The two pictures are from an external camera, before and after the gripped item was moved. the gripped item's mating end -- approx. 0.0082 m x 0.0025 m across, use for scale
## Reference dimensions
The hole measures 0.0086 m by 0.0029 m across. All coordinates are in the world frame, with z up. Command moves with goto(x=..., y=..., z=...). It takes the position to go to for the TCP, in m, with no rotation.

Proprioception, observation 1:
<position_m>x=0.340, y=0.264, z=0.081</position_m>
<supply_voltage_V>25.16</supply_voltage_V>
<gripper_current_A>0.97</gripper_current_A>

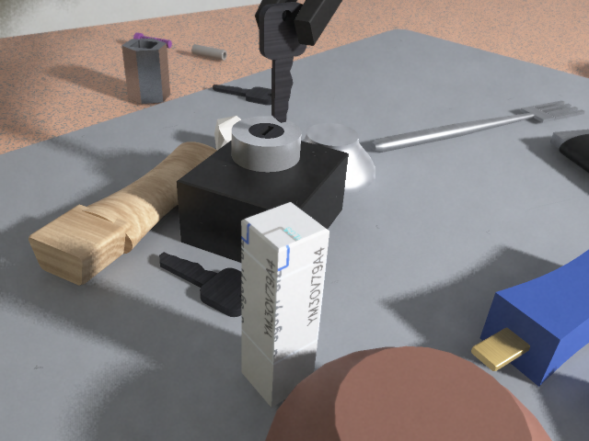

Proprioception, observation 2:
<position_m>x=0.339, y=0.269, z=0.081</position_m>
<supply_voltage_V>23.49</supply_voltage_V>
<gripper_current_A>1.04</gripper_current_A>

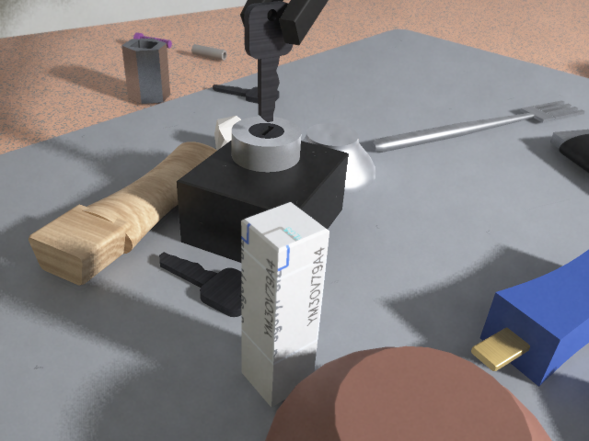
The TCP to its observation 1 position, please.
goto(x=0.340, y=0.264, z=0.081)
